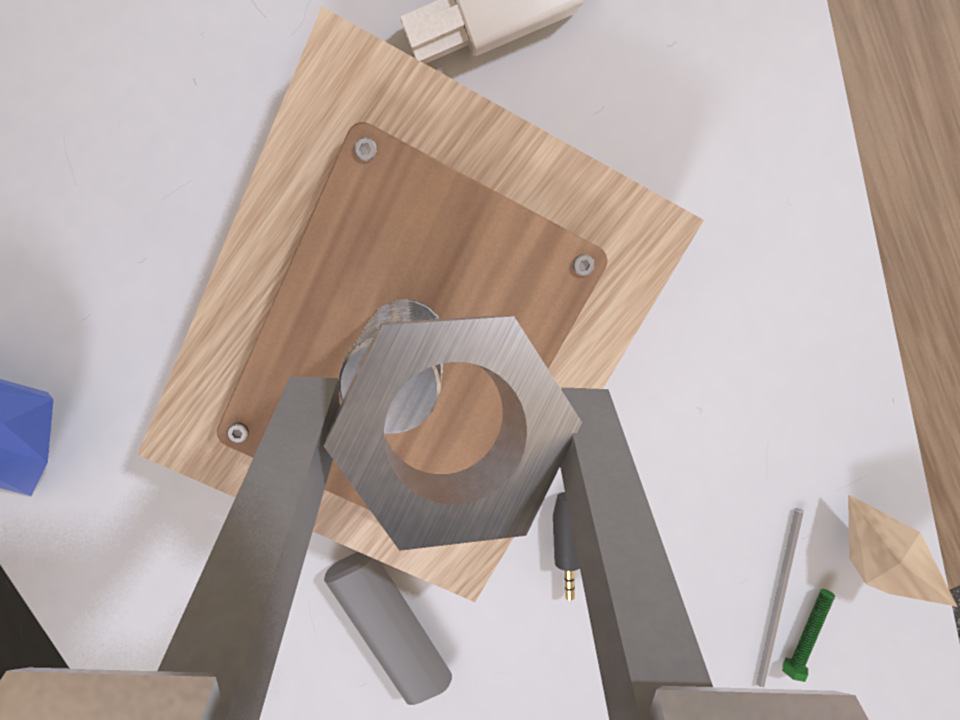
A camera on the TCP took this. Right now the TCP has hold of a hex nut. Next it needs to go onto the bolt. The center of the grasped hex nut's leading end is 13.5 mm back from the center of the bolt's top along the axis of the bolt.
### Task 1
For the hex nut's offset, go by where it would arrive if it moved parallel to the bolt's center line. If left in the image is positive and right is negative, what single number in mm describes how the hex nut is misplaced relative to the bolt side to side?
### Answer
-10 mm
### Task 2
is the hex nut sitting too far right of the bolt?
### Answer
yes
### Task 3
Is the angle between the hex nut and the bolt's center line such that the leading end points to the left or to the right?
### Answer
Left
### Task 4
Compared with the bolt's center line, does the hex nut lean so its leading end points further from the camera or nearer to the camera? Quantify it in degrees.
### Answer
Further, 12°
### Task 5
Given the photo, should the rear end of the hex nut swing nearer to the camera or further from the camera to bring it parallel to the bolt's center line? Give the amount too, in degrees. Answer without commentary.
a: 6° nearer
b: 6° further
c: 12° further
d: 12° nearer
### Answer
c
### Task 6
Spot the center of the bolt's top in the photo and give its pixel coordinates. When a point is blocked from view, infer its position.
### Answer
(389, 387)
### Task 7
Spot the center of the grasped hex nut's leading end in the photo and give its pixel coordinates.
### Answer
(442, 414)
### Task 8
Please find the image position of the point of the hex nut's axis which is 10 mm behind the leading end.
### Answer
(450, 425)
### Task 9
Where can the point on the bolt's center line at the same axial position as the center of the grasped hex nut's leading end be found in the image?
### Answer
(380, 411)
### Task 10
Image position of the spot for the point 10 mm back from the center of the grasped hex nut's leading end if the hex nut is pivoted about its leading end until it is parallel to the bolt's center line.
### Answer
(441, 437)
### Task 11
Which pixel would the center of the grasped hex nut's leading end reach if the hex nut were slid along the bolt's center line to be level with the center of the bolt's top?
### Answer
(444, 389)
